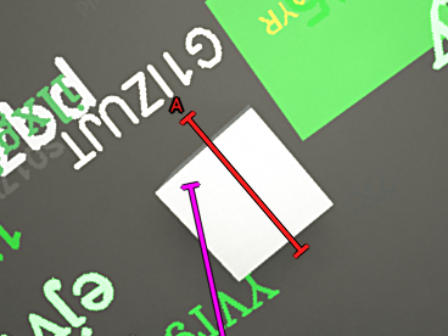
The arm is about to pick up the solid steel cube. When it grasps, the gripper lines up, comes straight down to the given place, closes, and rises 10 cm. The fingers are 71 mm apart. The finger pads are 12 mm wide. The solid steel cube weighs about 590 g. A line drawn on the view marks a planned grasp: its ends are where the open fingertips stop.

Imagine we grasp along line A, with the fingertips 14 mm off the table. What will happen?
It's held firmly, and lifts cleanly.
